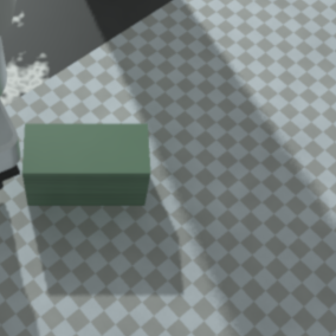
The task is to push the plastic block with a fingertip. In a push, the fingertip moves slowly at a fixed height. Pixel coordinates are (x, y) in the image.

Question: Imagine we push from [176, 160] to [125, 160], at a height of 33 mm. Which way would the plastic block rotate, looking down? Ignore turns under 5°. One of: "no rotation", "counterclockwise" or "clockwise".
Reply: no rotation
